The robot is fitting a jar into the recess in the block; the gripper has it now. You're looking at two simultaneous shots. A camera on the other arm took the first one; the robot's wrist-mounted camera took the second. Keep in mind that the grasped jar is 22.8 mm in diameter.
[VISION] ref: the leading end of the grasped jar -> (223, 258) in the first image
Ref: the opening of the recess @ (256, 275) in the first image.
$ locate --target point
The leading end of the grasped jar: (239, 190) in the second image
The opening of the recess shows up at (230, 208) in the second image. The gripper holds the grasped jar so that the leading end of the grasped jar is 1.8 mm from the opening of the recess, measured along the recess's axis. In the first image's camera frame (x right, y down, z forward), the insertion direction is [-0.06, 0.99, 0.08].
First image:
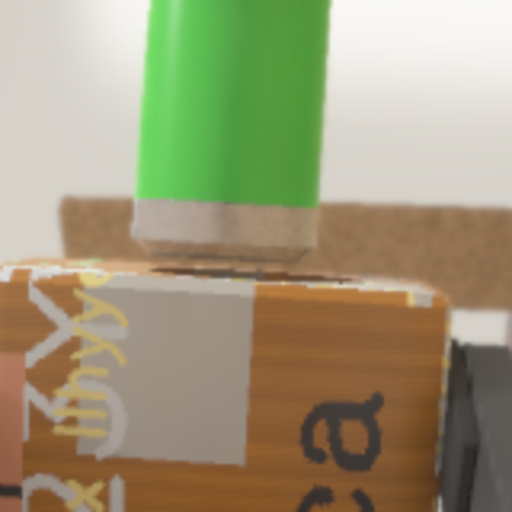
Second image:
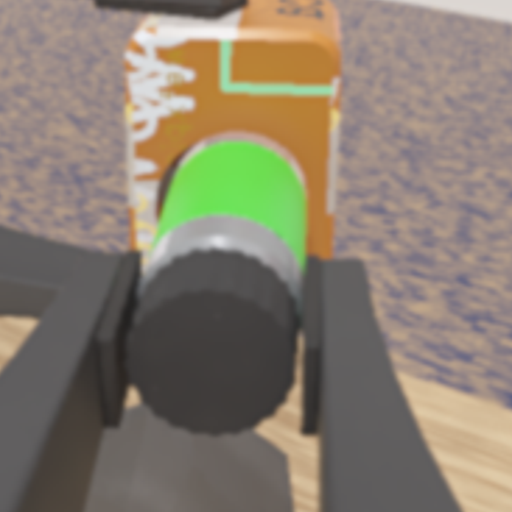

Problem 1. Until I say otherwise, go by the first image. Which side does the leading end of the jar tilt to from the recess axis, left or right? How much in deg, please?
0 degrees
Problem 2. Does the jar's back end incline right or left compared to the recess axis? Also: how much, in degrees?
0 degrees
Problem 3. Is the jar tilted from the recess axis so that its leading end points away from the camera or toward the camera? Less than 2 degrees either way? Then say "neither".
neither
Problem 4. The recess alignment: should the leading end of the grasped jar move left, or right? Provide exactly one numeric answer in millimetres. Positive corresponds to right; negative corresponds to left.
+4.2
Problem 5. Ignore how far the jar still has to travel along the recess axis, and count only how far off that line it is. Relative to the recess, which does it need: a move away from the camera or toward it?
toward
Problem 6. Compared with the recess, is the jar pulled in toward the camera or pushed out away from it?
Pushed out
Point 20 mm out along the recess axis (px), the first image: (266, 112)
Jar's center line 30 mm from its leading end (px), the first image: (239, 18)
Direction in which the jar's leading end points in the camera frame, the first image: [-0.06, 0.99, 0.08]
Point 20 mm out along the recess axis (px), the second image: (221, 258)
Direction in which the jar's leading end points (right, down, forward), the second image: [-0.03, -0.42, 0.91]
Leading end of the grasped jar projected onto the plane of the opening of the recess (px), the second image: (240, 186)
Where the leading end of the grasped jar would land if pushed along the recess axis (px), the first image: (222, 272)
